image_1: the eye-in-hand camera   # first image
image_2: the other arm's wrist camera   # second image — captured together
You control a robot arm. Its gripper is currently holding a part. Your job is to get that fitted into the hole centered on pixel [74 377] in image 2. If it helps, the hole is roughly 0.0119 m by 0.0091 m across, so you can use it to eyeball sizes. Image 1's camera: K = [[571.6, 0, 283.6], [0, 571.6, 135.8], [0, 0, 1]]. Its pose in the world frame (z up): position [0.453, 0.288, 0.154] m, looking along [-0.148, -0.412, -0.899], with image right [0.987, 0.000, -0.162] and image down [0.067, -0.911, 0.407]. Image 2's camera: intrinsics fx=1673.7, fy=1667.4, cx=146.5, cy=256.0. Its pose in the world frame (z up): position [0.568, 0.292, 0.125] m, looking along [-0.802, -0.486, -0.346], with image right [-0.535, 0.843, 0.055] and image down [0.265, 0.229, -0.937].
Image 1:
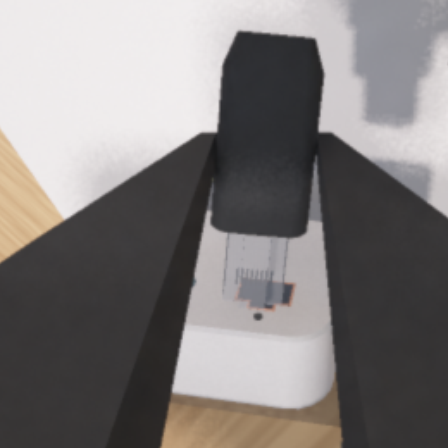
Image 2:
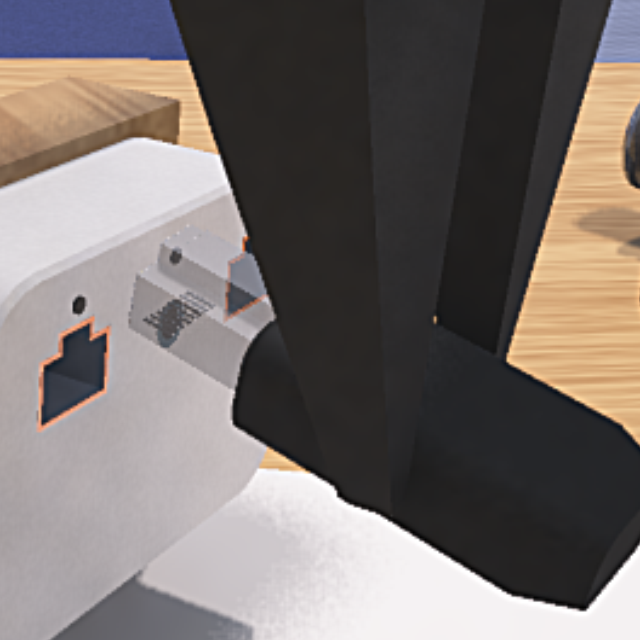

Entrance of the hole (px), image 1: [265, 291]
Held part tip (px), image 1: [252, 295]
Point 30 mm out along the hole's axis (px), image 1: [263, 176]
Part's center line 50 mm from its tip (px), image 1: [275, 42]
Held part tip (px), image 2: [166, 277]
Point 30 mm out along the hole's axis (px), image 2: [324, 458]
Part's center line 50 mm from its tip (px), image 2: [612, 535]
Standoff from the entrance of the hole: 10.8 mm
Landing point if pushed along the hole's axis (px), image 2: [78, 252]
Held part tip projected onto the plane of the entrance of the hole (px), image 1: [253, 337]
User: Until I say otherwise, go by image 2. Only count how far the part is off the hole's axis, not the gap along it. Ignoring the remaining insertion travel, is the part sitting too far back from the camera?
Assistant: No.
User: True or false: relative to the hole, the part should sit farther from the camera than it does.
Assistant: True
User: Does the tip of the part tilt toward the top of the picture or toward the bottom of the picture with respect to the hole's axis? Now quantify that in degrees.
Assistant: Up, 13°
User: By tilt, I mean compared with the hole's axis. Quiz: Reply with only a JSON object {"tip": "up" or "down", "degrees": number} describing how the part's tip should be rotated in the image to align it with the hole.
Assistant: {"tip": "down", "degrees": 13}
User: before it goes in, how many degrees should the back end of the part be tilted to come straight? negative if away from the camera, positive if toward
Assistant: +3°
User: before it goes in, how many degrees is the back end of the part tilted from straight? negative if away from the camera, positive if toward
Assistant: -3°
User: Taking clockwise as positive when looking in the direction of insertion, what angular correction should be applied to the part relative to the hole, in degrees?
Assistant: 9°
